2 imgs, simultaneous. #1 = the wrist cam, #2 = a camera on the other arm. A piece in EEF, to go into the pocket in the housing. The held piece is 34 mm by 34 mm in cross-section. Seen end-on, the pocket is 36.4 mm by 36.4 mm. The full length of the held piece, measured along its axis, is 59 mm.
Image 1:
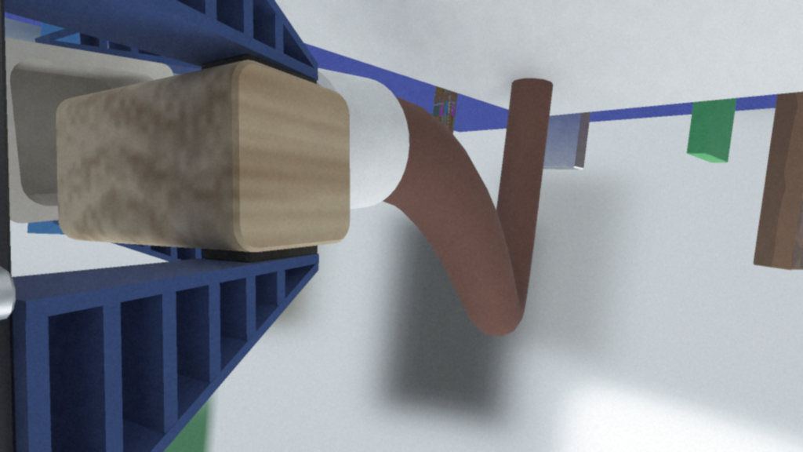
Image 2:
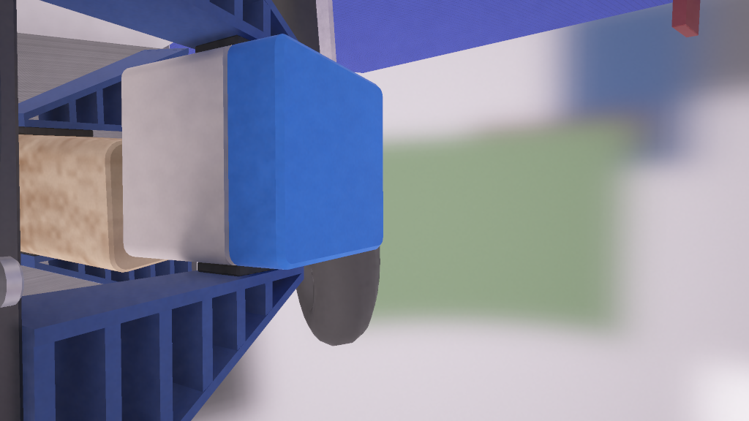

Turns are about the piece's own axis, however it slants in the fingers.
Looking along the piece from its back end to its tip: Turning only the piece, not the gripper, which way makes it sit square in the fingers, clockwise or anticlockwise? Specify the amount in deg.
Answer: 0.0°
